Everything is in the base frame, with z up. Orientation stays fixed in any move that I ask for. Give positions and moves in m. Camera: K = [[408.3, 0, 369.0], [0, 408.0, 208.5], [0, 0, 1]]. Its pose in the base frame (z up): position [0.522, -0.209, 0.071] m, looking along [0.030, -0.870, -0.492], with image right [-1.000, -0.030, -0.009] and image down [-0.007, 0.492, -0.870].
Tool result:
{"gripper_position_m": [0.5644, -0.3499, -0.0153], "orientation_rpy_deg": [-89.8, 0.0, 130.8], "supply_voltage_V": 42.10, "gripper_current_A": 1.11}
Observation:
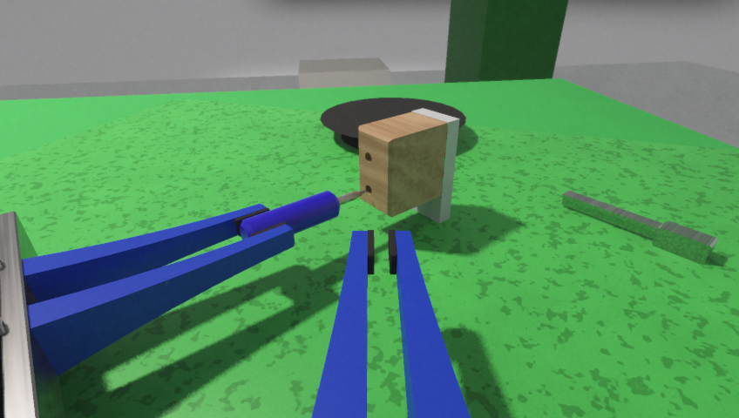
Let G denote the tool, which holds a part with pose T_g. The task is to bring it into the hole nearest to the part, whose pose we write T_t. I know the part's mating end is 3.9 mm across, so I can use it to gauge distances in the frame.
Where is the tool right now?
[0.5644, -0.3499, -0.0153]
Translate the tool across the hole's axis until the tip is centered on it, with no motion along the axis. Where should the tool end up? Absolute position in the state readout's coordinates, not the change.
[0.5645, -0.3500, -0.0154]
